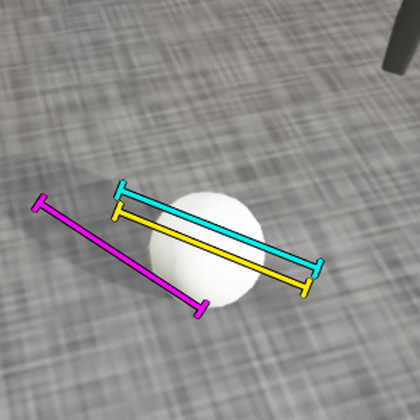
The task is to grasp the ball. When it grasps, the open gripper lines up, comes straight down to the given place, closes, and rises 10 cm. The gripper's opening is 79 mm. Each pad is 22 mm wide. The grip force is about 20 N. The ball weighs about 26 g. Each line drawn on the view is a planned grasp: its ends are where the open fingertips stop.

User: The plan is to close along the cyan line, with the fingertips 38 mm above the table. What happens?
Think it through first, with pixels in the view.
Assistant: Open fingertips: (119, 190) and (317, 268)
Way in: clear.
The fingers overlap it by 5 mm from their tips.
They meet a corner or a slope.
That's too steep for friction to hold.
Answer: It slips out of the fingers as they lift.
